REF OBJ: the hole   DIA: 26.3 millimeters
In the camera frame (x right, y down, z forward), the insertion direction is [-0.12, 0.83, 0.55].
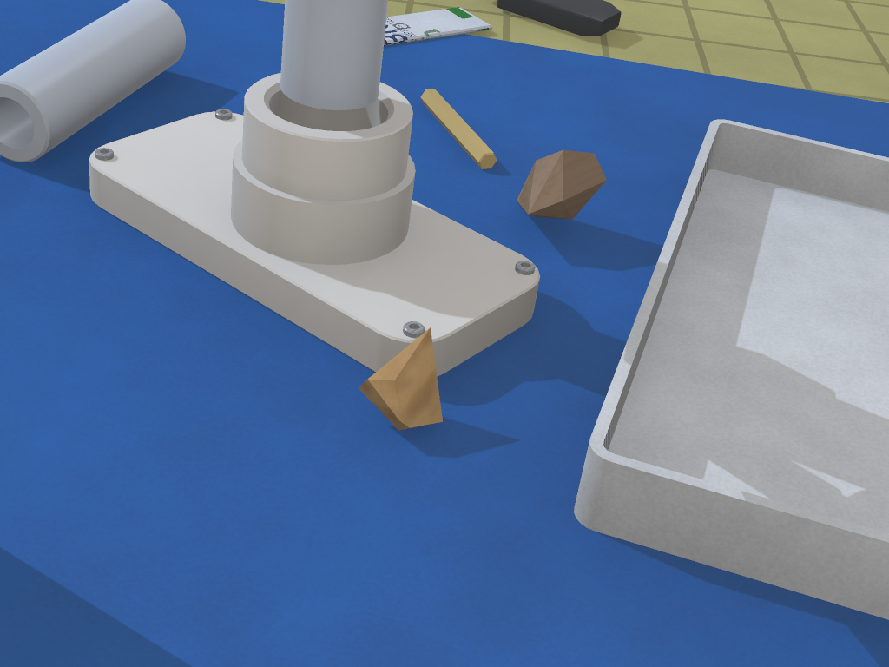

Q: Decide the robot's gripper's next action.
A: It's lined up and straight, so slide it straight in.
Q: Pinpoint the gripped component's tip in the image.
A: (329, 89)
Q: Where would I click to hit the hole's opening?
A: (329, 102)
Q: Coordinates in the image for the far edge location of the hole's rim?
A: (331, 79)
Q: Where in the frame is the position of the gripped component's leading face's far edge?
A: (331, 70)
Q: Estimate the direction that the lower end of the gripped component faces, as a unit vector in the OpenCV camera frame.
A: [-0.12, 0.83, 0.55]
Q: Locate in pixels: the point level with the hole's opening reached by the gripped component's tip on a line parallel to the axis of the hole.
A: (328, 101)
